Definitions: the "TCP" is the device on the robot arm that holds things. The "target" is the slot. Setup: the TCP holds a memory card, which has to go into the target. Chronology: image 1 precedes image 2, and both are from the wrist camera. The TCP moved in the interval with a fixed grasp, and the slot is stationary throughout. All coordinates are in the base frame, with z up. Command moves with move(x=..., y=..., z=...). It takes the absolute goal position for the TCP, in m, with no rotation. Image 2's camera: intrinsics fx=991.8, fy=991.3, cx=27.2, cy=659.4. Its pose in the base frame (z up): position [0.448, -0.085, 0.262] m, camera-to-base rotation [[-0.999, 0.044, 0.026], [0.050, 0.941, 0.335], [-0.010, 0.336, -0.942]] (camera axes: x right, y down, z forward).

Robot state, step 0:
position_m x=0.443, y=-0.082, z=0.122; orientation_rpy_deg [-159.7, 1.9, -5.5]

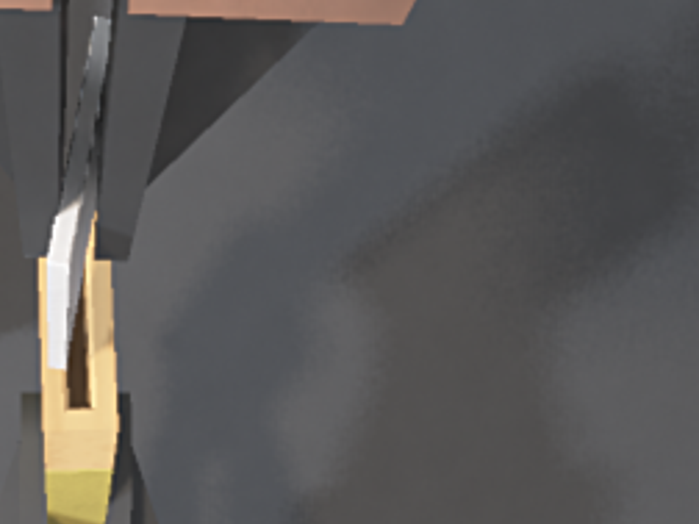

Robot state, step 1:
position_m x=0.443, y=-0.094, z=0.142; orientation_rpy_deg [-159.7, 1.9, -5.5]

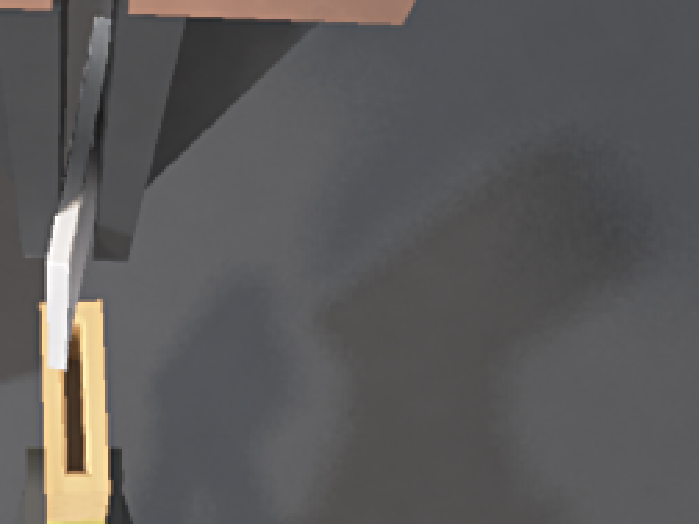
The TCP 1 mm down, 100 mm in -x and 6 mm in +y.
move(x=0.343, y=-0.088, z=0.141)
